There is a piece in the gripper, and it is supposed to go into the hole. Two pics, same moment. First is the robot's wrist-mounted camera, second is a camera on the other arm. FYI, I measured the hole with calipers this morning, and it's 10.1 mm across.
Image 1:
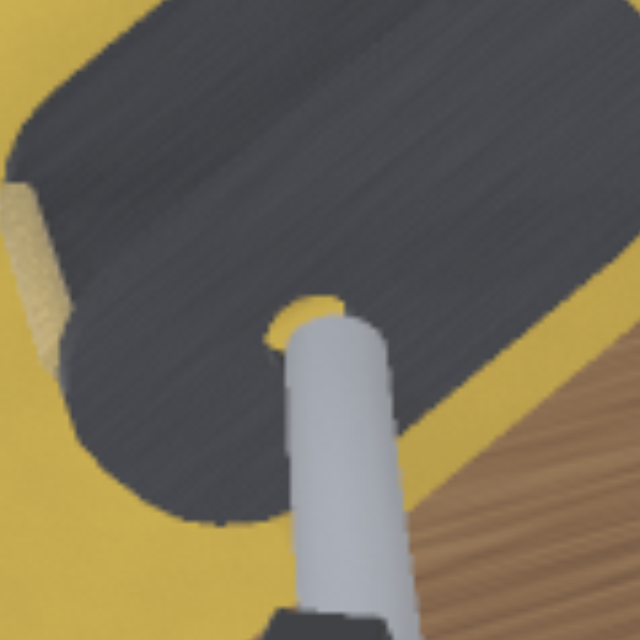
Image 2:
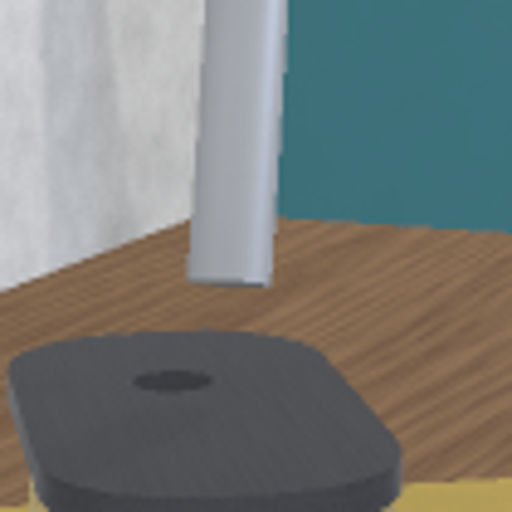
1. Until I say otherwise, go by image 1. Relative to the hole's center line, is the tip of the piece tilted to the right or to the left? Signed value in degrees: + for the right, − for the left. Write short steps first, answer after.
Tip at [336, 354]
30 mm back along its center line: [355, 592]
If it were straight, that would be at [458, 563]
The difference has a component of 103.0 px to the left
At about 11.71 px/mm, that's 103.0 / 11.71 = 8.8 mm
Its back end leans asin(8.8 / 30) = 17° that way, so its tip points to the right
Answer: 17

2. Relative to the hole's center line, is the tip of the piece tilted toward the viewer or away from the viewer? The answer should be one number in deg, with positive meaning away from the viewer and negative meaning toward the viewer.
3

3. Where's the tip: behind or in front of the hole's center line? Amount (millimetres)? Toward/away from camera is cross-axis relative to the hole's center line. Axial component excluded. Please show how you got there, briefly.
Image 1: tip at [336, 354], hole at [311, 335]
Image 2: tip at [229, 283], hole at [172, 381]
Let g be the gap along the axis, d the offset away from image 1's camera, and s the offset to the right in image 1
s ≈ 1.3 mm
In image 1 it looks 2.6 mm out along the axis: 0.66 g + 0.75 d = 2.6
In image 2 it looks 11.4 mm out along the axis: 0.97 g + 0.03 d - 0.24 s = 11.4
Solving: g = 12.3 mm, d = -7.4 mm
Answer: in front, 7.4 mm
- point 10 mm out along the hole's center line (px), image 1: [344, 394]
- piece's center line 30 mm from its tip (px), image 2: [244, 33]
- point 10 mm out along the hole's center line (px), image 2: [170, 299]
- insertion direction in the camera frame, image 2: [0.04, 0.98, 0.20]
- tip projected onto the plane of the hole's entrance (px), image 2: [230, 384]
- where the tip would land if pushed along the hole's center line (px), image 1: [296, 282]
